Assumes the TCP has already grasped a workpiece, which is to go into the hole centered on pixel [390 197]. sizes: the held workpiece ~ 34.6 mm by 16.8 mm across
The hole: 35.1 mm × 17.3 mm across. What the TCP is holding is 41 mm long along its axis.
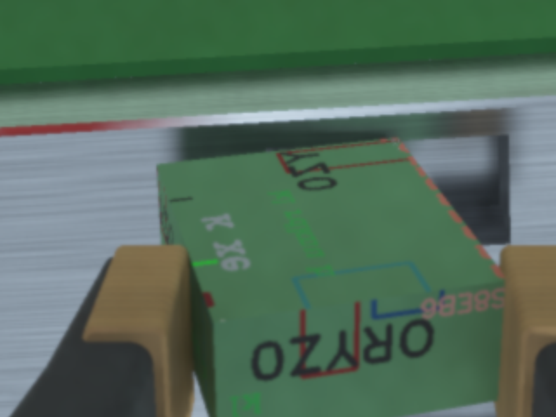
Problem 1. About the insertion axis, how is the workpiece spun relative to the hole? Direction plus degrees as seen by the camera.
CW 3°
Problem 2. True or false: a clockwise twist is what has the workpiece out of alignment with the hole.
True
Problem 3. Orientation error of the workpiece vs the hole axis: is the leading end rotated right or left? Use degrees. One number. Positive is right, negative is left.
-16
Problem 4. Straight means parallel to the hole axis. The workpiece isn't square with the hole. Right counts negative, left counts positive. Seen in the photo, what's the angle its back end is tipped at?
-16°
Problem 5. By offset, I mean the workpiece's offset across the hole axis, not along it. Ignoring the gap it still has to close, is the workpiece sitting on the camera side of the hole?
Yes
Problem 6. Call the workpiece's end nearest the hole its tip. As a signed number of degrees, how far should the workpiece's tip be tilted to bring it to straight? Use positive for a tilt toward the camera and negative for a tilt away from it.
-4°
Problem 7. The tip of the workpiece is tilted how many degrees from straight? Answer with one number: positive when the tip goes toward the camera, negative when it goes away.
+4°
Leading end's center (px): (280, 204)
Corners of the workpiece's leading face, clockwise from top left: (156, 164), (398, 137), (394, 241), (162, 271)
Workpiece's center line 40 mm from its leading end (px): (361, 358)
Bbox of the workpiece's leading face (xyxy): [156, 137, 398, 271]
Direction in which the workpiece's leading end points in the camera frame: [-0.28, -0.41, 0.87]
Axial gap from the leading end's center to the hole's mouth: 5.6 mm
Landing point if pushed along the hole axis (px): (282, 189)
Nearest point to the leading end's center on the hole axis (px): (391, 212)
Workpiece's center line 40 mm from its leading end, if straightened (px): (264, 341)
